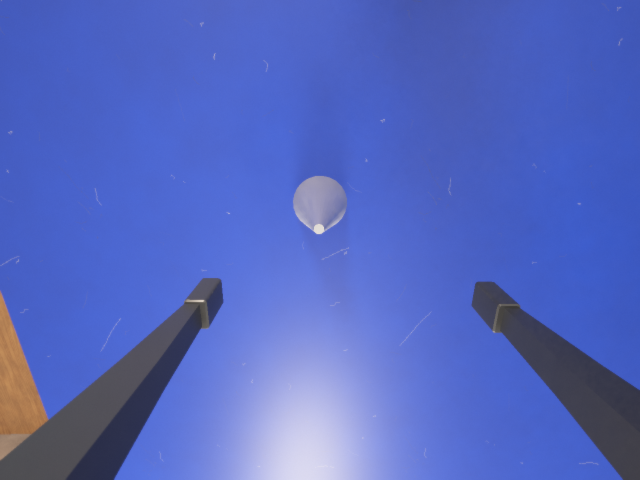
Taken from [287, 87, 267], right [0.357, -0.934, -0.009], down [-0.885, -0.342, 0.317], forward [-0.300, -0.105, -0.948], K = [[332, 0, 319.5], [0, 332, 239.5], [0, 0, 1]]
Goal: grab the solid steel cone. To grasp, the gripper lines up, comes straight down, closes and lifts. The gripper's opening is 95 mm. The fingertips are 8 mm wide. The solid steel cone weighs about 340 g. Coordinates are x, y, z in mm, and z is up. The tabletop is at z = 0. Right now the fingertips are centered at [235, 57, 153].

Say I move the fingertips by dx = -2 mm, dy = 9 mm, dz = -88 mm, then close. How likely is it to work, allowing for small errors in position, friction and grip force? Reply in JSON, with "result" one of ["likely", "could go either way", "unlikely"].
{"result": "likely"}

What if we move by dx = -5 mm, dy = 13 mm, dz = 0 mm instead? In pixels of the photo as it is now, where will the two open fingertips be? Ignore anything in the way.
[186, 290] and [436, 293]

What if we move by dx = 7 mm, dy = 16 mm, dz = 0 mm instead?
[186, 261] and [443, 264]

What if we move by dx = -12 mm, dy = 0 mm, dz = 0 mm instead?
[214, 316] and [457, 319]

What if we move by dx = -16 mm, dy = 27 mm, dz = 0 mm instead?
[143, 303] and [389, 306]
